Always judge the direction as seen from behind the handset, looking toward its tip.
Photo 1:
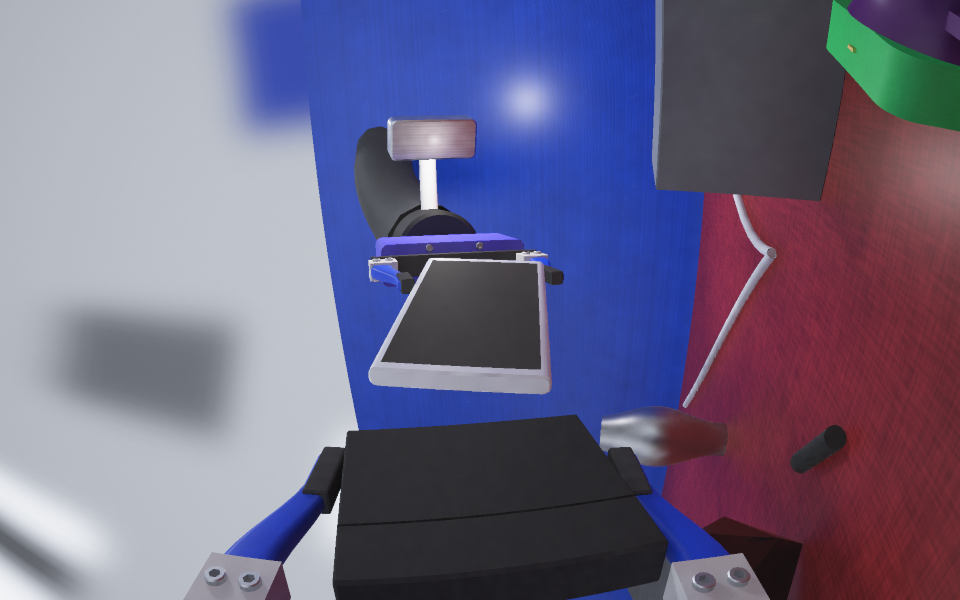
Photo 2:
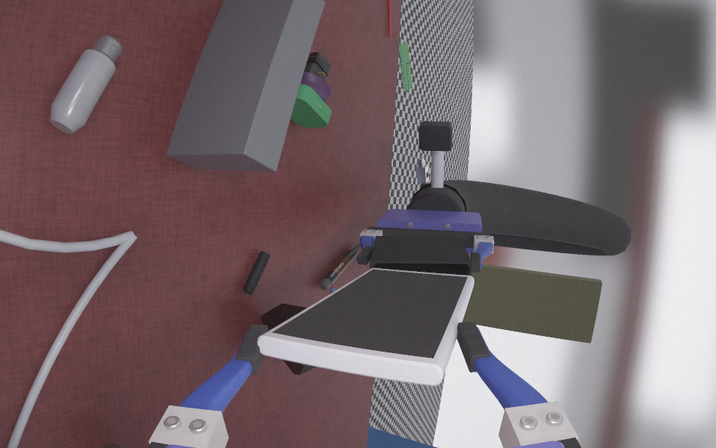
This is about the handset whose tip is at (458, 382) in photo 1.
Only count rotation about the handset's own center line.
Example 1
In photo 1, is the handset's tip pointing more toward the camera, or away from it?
toward
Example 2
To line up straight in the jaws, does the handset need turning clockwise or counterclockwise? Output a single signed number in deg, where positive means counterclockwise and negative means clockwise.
1.9
